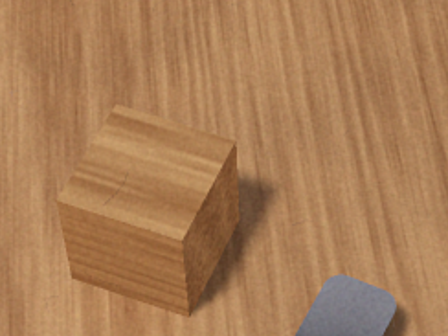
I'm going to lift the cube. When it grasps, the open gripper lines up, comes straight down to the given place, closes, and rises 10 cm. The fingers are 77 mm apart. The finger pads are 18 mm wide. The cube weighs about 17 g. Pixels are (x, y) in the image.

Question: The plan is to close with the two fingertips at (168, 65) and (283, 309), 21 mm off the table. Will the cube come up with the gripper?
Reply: No.
